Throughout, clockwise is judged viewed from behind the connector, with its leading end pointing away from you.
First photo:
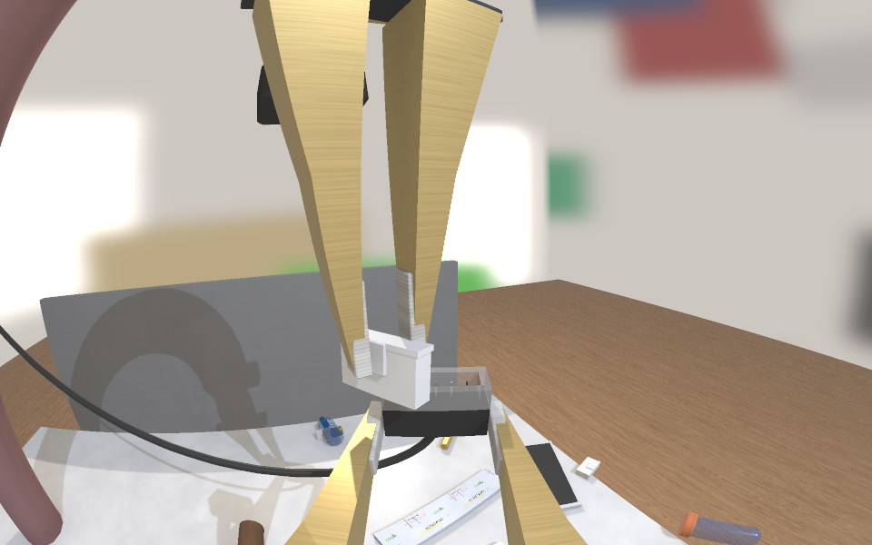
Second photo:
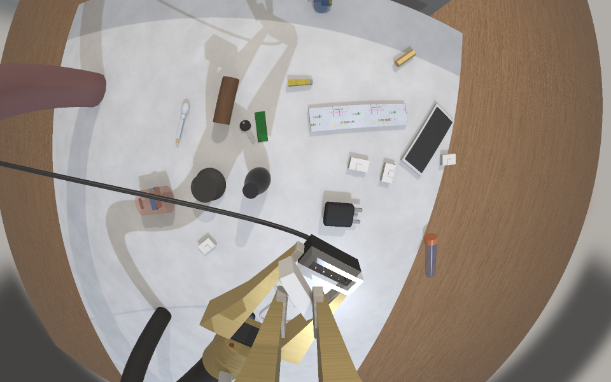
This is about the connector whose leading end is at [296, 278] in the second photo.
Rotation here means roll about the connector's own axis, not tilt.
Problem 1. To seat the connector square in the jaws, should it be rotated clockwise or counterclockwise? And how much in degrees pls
26° clockwise
